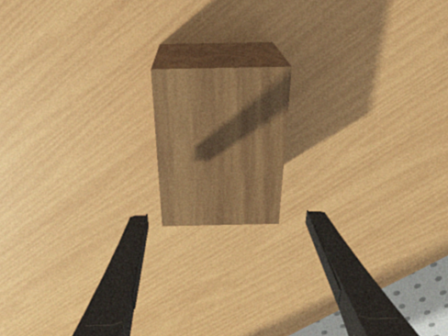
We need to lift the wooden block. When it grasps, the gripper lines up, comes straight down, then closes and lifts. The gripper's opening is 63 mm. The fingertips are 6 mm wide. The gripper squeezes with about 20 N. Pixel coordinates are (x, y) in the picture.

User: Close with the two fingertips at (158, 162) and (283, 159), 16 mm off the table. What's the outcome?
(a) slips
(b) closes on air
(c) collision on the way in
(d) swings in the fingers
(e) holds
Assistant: e
